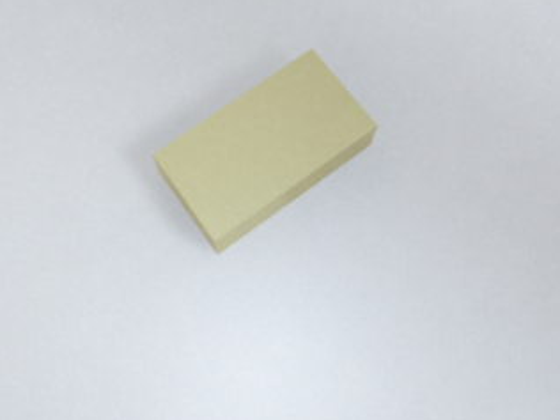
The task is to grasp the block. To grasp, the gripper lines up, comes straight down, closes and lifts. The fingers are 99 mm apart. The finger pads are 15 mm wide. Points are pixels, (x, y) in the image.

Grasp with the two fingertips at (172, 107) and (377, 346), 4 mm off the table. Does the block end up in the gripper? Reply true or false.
true
